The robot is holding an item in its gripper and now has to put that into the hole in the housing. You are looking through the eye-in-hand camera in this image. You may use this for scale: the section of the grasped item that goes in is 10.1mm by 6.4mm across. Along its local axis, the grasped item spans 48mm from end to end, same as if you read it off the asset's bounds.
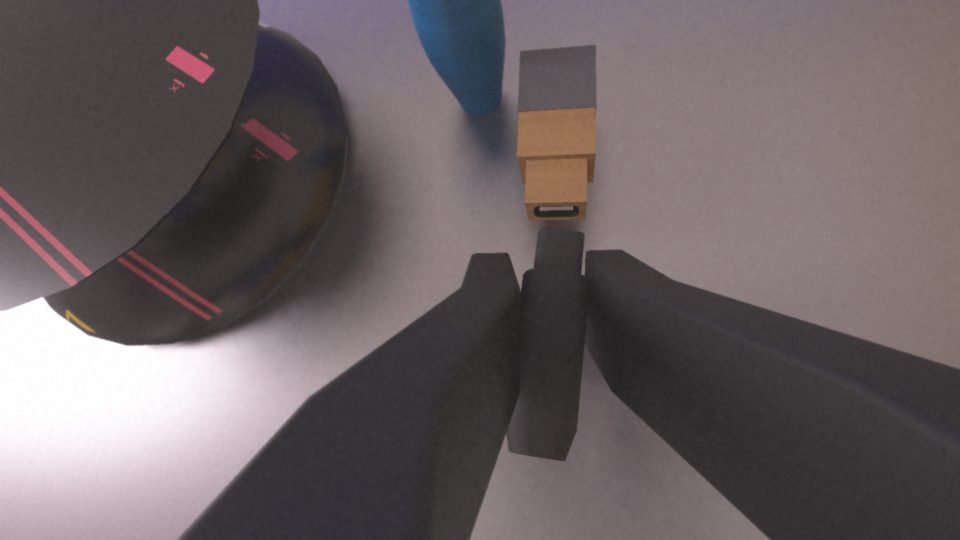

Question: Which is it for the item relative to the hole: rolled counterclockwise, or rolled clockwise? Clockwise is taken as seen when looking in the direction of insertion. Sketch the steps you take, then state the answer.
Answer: Across its tip, its midline runs from (538, 231) to (583, 237)
Matched to the hole, that would run from (538, 232) to (583, 235)
So it's rolled about 11° clockwise
=> Clockwise
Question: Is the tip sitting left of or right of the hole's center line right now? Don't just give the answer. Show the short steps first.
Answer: Tip at (560, 234), hole at (556, 211)
Gap along the axis ≈ 8.4 mm
Pushed straight in, it lands at (561, 199)
Its miss has a component of 5.1 px right
Scale that way ≈ 4.28 px/mm
Offset = 5.1 / 4.28 = 1.2 mm
=> Right
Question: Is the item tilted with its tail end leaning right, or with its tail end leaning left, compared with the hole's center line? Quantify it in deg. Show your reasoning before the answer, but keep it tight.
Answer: Tip at (560, 234)
30 mm back along its center line: (546, 367)
If it were straight, that would be at (559, 368)
The difference has a component of 13.0 px left
At about 4.86 px/mm, that's 13.0 / 4.86 = 2.7 mm
Its tail end leans asin(2.7 / 30) = 5° that way, so its tip points right
=> Left, 5 degrees
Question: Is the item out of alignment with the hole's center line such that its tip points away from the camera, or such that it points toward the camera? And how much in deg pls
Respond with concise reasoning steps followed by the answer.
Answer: Tip at (560, 234)
30 mm back along its center line: (546, 367)
If it were straight, that would be at (559, 368)
The difference has a component of 0.5 px toward the camera
At about 0.46 px/mm, that's 0.5 / 0.46 = 1.1 mm
Its tail end leans asin(1.1 / 30) = 2° that way, so its tip points away from the camera
=> Away, 2 degrees
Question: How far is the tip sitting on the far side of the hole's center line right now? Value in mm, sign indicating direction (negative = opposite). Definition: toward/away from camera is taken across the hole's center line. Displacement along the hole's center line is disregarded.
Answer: -6.7
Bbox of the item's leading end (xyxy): [538, 226, 584, 241]
